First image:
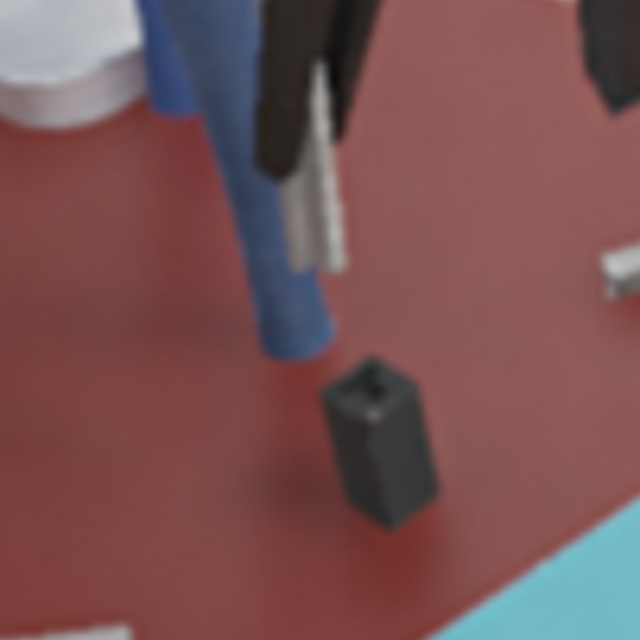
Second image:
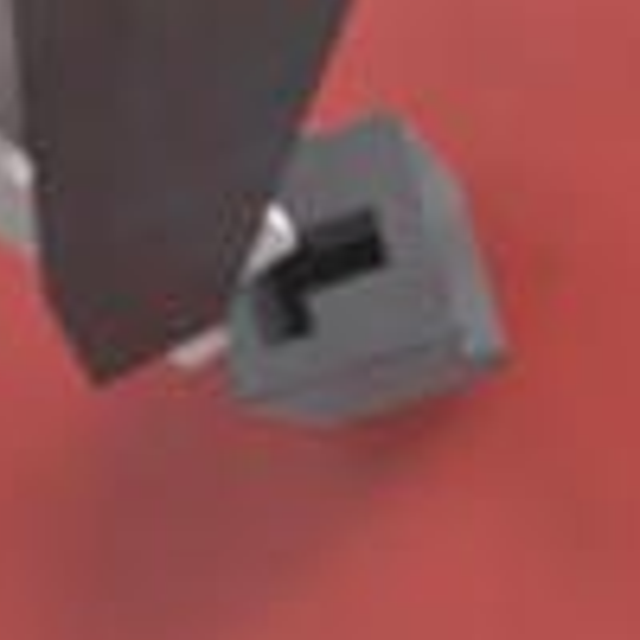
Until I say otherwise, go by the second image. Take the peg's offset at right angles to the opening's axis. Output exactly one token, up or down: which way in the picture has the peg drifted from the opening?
down
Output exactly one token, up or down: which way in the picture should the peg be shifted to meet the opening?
up
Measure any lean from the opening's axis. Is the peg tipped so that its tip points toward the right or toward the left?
Its tip points toward the right.
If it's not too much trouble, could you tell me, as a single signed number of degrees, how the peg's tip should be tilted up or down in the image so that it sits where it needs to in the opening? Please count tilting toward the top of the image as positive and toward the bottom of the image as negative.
+5°
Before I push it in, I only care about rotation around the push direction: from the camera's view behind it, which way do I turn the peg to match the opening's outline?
Clockwise
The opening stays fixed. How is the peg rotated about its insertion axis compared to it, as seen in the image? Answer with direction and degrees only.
counterclockwise 14 degrees
